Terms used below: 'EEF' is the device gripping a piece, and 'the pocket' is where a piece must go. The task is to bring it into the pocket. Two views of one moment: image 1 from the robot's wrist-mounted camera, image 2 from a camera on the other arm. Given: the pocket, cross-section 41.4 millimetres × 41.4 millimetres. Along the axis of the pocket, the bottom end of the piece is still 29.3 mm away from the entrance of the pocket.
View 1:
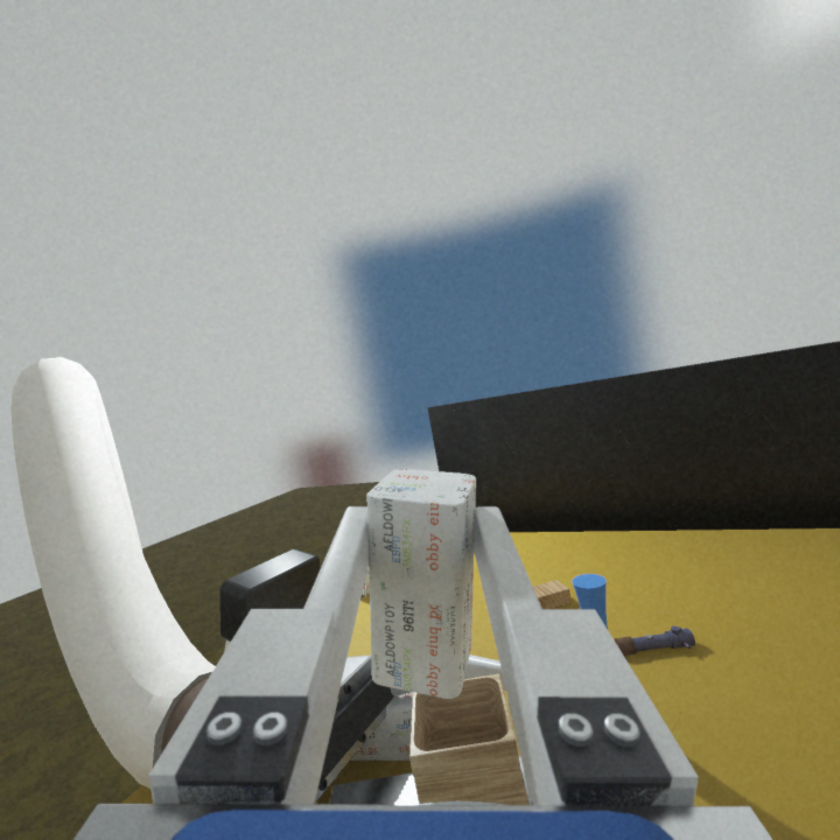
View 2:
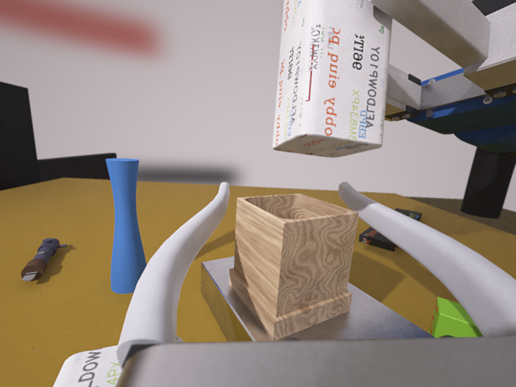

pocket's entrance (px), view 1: [458, 710]
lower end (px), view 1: [424, 660]
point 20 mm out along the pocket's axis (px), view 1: [451, 669]
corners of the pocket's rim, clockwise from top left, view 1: [415, 688], [496, 675], [511, 738], [413, 753]
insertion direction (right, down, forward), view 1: [0.18, 0.98, 0.08]
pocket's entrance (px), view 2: [294, 204]
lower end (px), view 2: [321, 148]
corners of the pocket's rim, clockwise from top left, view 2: [240, 198], [299, 194], [354, 211], [284, 220]
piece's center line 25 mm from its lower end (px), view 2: [326, 94]
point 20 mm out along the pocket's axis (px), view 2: [297, 165]
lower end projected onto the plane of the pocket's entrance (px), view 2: [315, 209]
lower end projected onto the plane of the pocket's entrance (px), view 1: [435, 721]
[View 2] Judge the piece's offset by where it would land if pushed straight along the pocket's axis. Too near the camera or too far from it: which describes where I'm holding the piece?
Too near the camera.
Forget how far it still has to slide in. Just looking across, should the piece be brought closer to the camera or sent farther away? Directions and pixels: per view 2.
farther away
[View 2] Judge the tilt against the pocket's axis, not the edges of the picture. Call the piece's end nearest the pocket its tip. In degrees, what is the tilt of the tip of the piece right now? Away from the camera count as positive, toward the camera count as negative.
-13°
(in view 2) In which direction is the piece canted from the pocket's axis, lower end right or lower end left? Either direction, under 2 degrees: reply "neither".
neither
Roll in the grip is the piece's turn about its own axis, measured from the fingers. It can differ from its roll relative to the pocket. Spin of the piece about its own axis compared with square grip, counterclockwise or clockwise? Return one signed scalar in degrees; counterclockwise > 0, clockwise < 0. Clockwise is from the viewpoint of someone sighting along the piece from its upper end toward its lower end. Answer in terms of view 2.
-15
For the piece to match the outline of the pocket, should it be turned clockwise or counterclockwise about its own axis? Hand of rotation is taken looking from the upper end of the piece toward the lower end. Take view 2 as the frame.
counterclockwise
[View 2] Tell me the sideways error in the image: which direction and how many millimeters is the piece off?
Right, 10.5 mm
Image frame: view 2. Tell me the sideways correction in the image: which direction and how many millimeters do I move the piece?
Left, 10.5 mm
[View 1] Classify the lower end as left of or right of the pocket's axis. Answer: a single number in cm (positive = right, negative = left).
-1.12
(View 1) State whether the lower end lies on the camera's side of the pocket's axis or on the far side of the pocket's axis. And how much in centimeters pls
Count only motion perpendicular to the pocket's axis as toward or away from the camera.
0.34 cm to the camera's side
